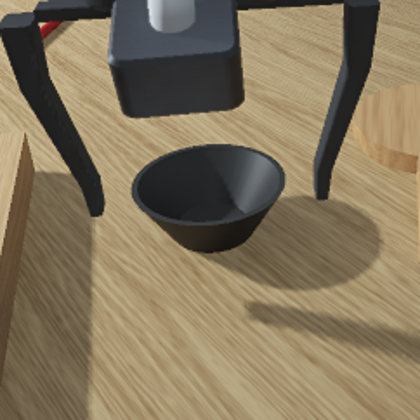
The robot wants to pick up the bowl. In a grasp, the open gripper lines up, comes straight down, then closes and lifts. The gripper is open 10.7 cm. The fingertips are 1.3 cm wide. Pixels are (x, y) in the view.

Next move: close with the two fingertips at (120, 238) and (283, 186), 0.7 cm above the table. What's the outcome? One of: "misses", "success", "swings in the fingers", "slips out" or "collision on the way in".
success
